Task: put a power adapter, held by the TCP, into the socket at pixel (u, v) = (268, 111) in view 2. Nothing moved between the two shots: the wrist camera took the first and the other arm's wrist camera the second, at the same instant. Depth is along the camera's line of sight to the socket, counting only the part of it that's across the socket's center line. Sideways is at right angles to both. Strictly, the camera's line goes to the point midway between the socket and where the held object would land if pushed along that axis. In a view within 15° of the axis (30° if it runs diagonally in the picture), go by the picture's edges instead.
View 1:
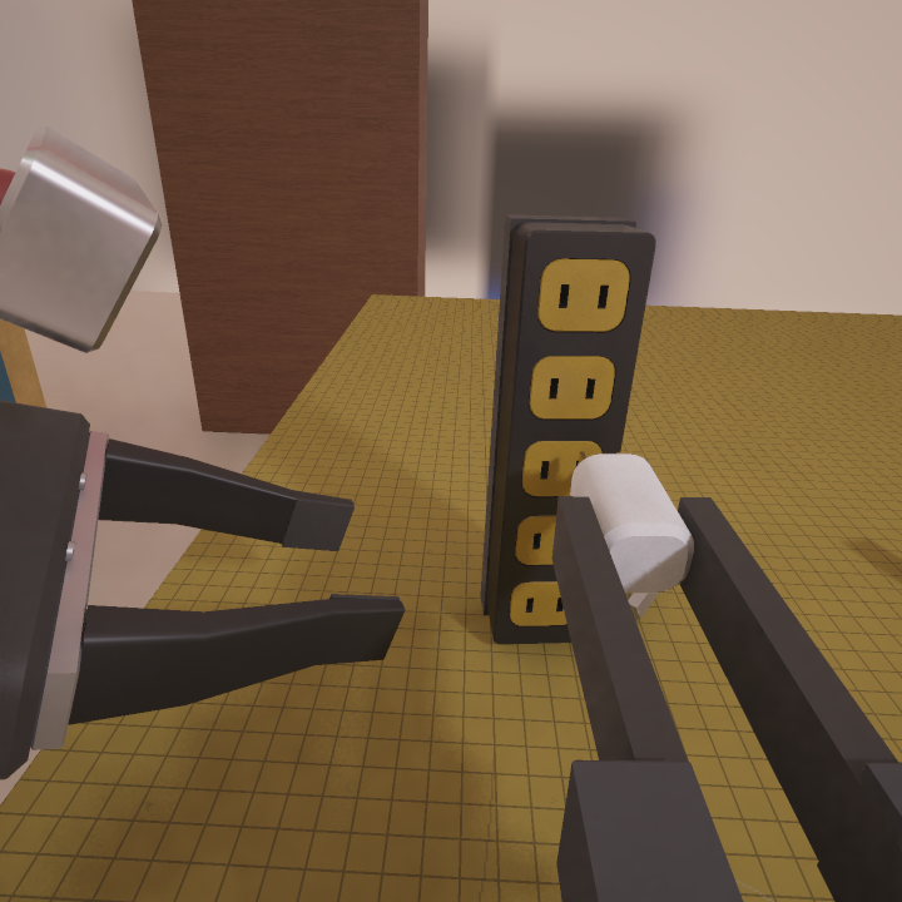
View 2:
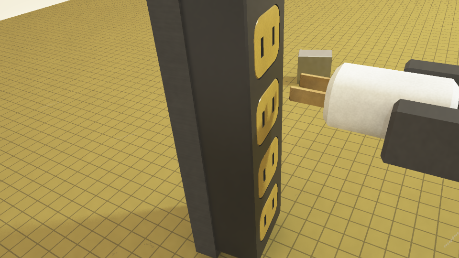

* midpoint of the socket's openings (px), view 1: (561, 469)
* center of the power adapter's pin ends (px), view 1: (599, 459)
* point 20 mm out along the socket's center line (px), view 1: (575, 497)
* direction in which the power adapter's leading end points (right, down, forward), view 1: [0.00, -0.46, 0.89]
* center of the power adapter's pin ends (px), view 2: (295, 86)
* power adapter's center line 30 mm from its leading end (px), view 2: (367, 100)
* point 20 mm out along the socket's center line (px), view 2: (314, 119)
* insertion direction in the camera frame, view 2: [-0.91, -0.18, 0.38]
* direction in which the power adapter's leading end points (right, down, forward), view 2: [-0.88, -0.24, 0.42]
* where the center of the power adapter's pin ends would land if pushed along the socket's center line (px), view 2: (276, 83)
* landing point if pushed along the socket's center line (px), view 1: (592, 448)
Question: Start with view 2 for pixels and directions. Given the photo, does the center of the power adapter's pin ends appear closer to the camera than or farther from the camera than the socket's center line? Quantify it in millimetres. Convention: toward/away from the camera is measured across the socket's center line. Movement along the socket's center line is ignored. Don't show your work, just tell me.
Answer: farther, 4 mm
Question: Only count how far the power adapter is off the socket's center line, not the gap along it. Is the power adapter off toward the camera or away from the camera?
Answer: away from the camera
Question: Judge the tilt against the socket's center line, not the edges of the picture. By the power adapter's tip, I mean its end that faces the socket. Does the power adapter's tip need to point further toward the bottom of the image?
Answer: Yes
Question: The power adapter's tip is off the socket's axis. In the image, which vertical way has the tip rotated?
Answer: Up
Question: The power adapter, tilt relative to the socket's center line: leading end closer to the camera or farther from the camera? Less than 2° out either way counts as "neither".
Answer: farther
